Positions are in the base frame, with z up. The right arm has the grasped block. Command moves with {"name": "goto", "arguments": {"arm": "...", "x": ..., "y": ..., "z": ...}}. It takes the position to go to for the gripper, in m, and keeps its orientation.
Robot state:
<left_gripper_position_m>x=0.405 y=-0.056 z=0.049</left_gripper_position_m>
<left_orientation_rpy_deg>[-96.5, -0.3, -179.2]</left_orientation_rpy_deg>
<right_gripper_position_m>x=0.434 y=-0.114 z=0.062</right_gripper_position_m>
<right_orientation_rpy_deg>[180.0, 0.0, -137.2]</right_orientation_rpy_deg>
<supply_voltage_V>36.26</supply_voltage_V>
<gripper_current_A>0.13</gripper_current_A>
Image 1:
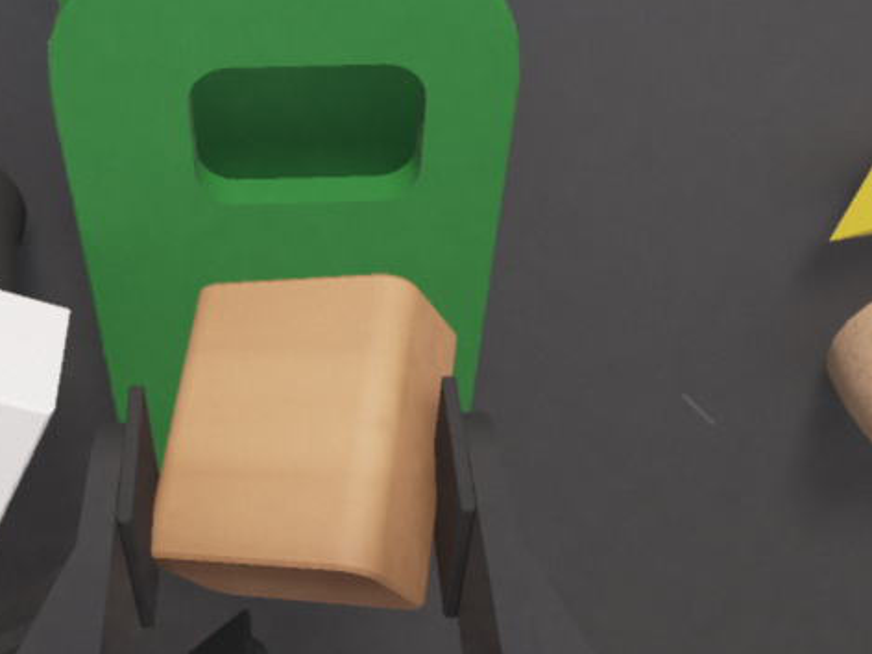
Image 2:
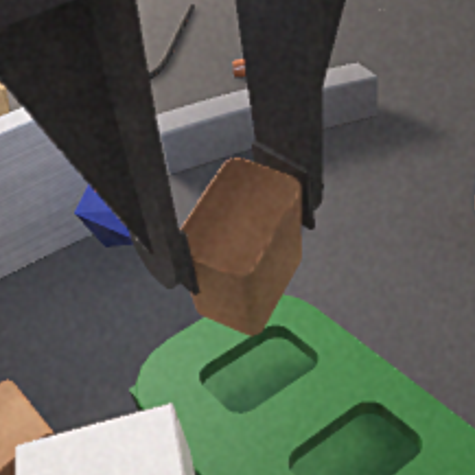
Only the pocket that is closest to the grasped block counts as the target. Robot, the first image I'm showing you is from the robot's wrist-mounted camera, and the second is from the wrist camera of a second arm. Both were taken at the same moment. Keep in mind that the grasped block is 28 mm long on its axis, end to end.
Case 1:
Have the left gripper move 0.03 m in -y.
{"name": "goto", "arguments": {"arm": "left", "x": 0.405, "y": -0.086, "z": 0.049}}
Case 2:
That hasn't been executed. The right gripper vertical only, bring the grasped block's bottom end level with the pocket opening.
{"name": "goto", "arguments": {"arm": "right", "x": 0.434, "y": -0.114, "z": 0.034}}
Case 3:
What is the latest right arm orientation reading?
[180.0, 0.0, -137.2]
